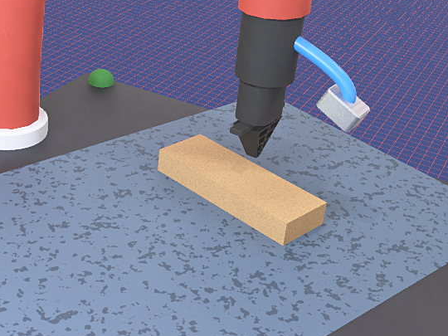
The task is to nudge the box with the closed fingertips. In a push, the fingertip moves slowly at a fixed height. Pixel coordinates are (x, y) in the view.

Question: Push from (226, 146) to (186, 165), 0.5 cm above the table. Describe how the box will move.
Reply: It slides, and turns counterclockwise by about 25° (seen from above).
